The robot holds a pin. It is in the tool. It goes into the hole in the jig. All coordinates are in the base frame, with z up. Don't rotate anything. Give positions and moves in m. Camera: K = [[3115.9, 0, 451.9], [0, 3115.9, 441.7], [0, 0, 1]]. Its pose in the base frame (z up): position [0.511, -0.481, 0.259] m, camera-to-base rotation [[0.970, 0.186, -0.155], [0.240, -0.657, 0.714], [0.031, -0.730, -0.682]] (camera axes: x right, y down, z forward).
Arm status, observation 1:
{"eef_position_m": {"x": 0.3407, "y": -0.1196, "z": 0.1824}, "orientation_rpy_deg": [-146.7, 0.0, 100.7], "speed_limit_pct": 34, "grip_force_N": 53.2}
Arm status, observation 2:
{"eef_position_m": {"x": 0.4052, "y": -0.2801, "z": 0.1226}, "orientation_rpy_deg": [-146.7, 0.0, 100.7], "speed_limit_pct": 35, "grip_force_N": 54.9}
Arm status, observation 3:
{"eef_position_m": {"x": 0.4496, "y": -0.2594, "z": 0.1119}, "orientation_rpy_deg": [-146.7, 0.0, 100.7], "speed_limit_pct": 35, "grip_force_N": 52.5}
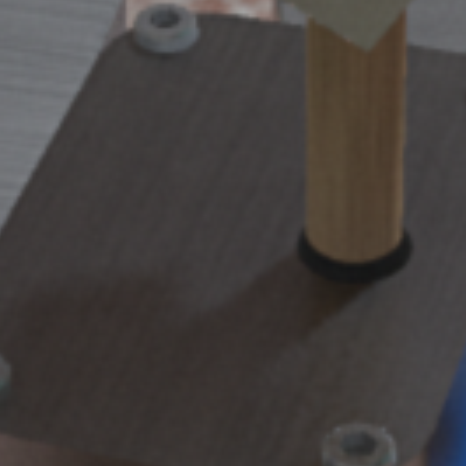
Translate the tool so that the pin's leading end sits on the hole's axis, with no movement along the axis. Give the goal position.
{"x": 0.4494, "y": -0.2585, "z": 0.1119}
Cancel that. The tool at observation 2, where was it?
{"x": 0.4052, "y": -0.2801, "z": 0.1226}
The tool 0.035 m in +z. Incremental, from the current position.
{"x": 0.0000, "y": 0.0000, "z": 0.0350}
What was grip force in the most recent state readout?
52.5 N
